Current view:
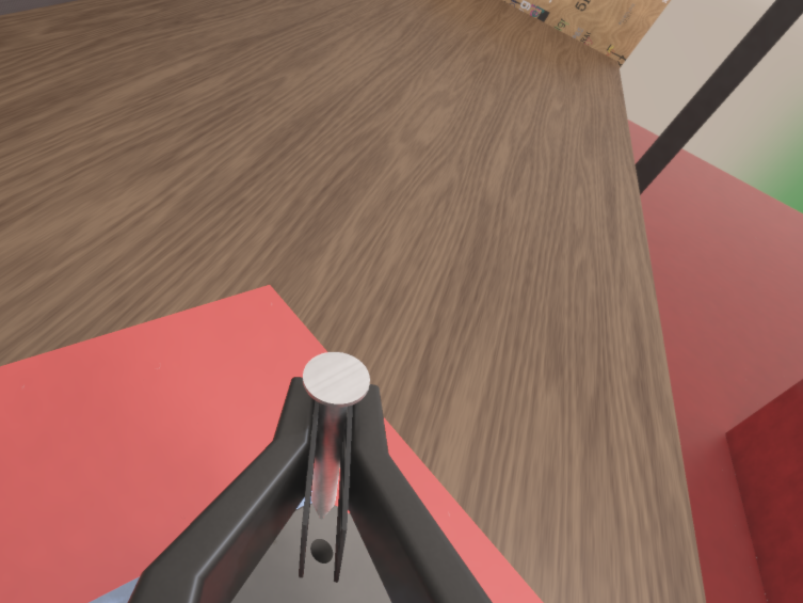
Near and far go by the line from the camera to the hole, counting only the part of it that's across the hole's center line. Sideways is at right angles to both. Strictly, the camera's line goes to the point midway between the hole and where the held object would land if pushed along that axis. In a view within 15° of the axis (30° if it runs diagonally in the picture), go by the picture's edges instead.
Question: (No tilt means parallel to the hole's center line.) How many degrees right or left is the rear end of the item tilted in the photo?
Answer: 15° left.
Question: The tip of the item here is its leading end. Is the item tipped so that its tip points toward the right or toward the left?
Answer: Its tip points toward the right.
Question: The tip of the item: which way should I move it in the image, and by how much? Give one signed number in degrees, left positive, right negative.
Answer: 15°
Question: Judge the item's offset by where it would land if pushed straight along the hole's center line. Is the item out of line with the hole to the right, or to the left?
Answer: left
